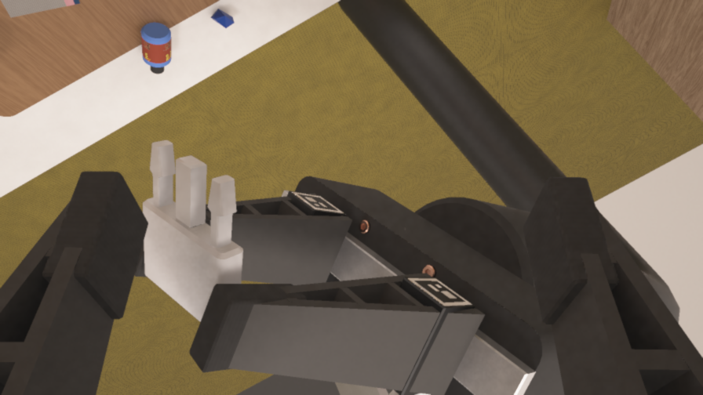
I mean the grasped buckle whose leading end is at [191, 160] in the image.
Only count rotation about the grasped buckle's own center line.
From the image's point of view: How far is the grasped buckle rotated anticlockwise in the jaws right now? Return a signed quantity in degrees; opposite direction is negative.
10
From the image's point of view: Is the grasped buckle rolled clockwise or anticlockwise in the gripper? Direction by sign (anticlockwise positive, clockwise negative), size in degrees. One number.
10
